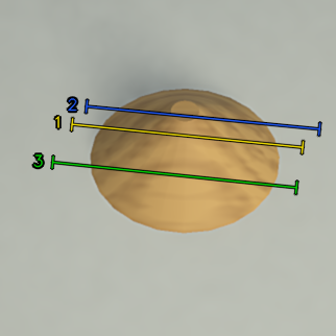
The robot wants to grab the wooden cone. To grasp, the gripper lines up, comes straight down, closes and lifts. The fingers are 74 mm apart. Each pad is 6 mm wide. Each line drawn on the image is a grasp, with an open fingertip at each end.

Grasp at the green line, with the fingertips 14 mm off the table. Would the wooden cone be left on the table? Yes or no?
Yes
